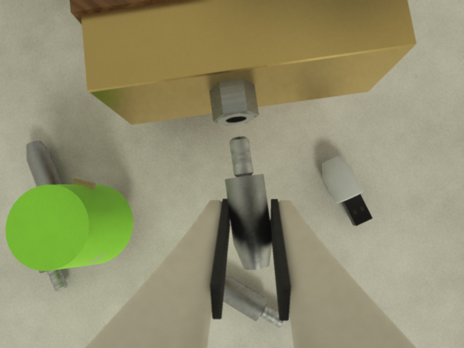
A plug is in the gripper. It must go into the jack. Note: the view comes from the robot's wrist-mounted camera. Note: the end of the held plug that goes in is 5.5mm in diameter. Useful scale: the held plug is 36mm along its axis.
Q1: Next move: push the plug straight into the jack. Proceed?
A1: No. Swing the plug's back end 4° to the near side, pivoting on its tip. Shift the plug 0.0019 m to the near side. Then slide it straight in.
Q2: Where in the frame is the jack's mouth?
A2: (236, 119)
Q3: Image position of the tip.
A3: (238, 137)
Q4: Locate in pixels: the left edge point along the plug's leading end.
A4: (231, 138)
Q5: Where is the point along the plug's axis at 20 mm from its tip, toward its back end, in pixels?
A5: (248, 209)
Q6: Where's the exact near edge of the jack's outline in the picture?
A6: (235, 116)
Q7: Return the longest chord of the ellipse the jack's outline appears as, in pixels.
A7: 21
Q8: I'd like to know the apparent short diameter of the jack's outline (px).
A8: 6
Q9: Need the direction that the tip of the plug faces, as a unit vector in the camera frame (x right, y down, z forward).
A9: [-0.14, -0.99, 0.05]
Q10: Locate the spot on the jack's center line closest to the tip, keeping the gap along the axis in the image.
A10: (238, 136)
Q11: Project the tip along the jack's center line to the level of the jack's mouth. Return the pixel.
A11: (236, 121)
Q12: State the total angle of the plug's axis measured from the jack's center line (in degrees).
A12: 4
